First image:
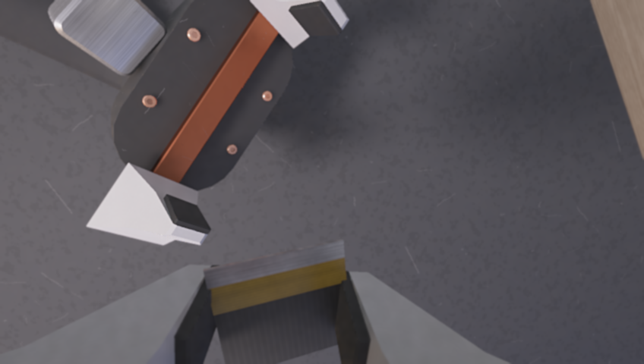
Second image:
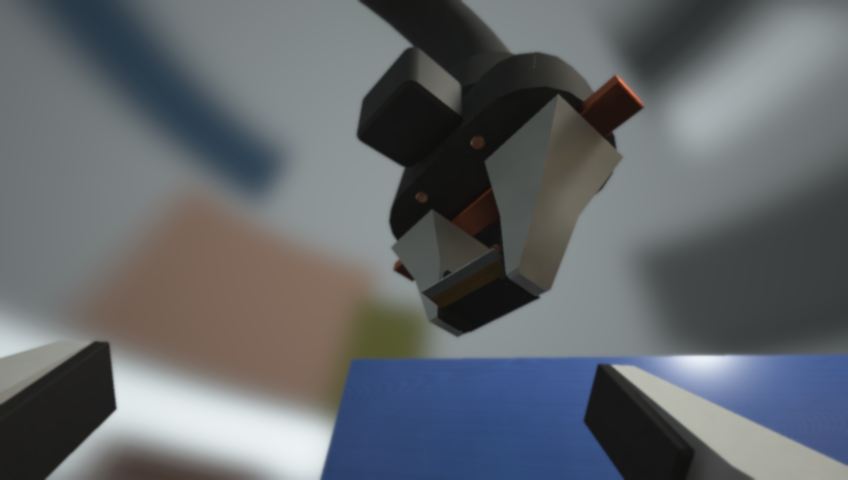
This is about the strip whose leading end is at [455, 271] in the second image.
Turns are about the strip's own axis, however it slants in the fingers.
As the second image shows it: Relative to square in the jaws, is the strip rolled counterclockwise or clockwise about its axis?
counterclockwise

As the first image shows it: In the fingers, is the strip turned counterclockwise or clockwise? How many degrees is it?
10° counterclockwise

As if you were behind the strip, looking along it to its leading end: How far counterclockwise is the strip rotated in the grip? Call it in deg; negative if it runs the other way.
-10
